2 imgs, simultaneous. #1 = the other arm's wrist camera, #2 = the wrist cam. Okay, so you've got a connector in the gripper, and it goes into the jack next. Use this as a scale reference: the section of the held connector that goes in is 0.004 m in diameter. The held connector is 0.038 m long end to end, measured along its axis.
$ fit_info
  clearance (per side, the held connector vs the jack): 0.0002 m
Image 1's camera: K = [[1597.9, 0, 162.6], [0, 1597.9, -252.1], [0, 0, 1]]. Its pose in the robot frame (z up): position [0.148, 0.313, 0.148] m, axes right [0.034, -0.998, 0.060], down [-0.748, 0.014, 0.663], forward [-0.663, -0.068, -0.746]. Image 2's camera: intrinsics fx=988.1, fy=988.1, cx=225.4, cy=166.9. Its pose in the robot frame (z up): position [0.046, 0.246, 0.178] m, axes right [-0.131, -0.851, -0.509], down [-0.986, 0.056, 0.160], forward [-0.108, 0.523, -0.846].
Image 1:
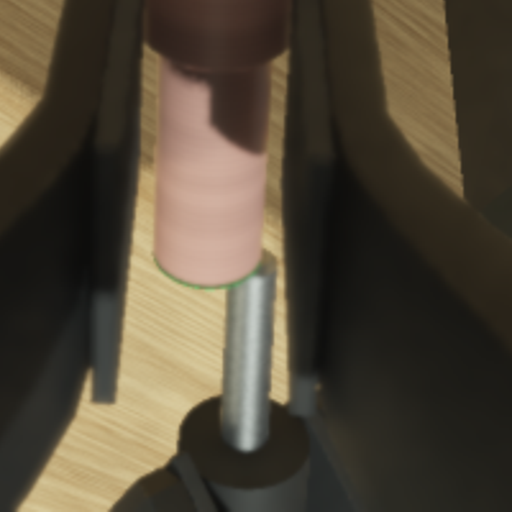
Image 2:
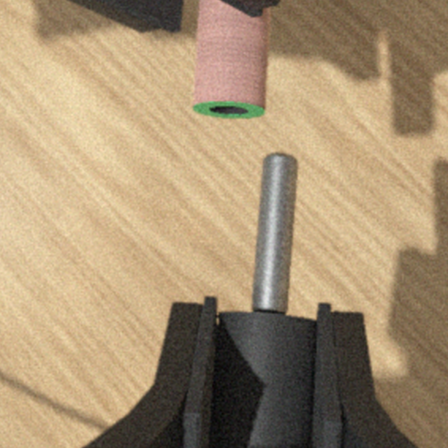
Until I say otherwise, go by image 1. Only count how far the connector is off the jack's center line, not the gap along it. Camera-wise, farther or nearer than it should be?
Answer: Farther
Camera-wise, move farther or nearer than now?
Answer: Nearer
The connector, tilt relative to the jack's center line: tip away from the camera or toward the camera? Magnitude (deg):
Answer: away, 3°
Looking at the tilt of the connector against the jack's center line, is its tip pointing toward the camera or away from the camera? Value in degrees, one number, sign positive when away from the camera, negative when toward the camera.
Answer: 3
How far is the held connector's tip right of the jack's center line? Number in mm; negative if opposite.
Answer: 3.5
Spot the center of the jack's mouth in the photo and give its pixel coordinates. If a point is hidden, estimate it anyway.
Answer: (206,251)
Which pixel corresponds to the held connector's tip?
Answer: (252,255)
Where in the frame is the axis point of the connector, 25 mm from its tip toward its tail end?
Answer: (240,506)
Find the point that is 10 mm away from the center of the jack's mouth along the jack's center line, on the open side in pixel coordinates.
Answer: (202,356)
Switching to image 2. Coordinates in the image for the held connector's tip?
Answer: (281,155)
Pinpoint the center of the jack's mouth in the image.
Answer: (228,110)
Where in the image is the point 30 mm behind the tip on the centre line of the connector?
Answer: (259,431)
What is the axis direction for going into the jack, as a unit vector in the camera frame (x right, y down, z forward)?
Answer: [0.06, -0.98, 0.17]
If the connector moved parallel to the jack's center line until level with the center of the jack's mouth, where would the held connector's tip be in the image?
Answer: (282,117)
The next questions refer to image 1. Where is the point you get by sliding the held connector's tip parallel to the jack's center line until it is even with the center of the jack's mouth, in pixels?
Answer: (255,209)
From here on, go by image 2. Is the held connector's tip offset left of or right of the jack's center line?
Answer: right
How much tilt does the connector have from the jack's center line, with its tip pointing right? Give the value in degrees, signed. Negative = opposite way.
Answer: 2
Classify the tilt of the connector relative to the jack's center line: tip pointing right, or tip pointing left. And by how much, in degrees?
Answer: right, 2°
